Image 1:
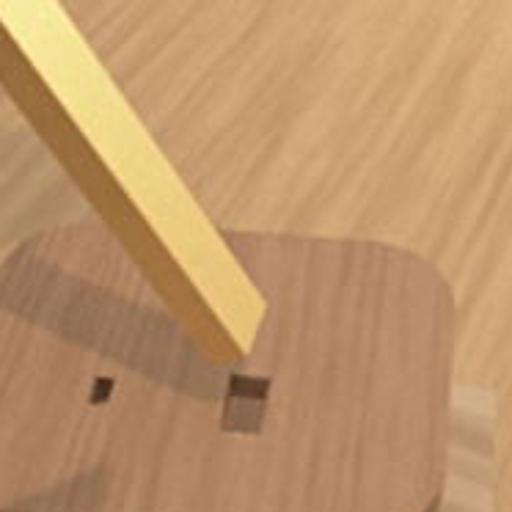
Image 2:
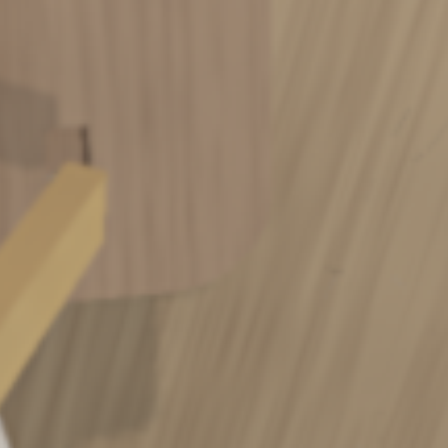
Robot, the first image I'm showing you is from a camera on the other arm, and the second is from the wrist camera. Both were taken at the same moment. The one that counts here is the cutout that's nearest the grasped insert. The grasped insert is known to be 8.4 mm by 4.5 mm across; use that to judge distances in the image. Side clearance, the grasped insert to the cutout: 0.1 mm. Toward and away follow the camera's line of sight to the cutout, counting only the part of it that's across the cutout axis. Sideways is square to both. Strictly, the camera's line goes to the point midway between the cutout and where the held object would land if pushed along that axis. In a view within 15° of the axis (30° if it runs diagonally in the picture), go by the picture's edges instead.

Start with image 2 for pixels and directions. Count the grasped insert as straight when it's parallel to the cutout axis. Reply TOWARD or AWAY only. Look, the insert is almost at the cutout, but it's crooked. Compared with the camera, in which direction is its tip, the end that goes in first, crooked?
AWAY
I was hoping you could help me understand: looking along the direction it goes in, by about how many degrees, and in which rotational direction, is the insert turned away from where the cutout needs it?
5.6° clockwise
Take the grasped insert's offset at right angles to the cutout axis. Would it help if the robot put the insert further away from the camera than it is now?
Yes
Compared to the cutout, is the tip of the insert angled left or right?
Right.
